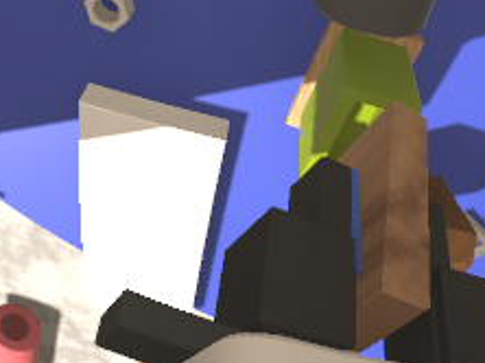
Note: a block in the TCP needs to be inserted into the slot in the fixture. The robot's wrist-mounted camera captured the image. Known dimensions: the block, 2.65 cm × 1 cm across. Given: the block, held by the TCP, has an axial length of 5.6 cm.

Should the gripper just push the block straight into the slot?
Not yet. Tilt the block's rear end 8.3° right and 4.0° away from the camera, pivoting on its tip. Roll it 11.8° counterclockwise, as seen from its rear end. Move the block 5.7 mm left and 9.1 mm away from the camera. Then guide it straight in.

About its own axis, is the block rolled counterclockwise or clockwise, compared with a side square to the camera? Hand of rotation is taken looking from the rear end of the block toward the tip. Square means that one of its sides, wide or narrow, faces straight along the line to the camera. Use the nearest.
Clockwise

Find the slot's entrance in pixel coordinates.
x=358, y=148

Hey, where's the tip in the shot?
x=379, y=141

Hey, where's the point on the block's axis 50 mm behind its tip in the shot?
x=364, y=302

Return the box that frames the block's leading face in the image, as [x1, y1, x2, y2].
[336, 100, 424, 177]

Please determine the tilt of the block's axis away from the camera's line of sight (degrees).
39.5°

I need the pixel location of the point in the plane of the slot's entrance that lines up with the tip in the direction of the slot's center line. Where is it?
x=376, y=121

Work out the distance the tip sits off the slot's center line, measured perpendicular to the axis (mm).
10.8 mm
